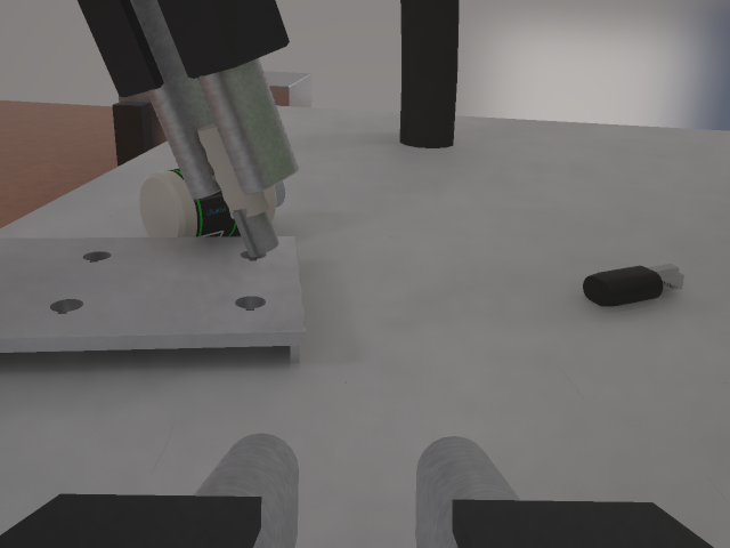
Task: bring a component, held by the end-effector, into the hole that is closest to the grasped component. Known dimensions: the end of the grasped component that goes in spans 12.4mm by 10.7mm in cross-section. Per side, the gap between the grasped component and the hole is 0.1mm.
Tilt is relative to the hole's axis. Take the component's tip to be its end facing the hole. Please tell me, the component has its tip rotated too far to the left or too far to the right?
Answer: Too far to the right.
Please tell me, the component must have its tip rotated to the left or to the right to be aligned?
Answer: To the left.
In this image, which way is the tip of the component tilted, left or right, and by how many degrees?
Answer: Right, 20 degrees
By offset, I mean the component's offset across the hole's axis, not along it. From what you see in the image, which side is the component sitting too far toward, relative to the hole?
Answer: The right
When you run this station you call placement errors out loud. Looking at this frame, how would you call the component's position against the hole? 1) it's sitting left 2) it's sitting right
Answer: 2
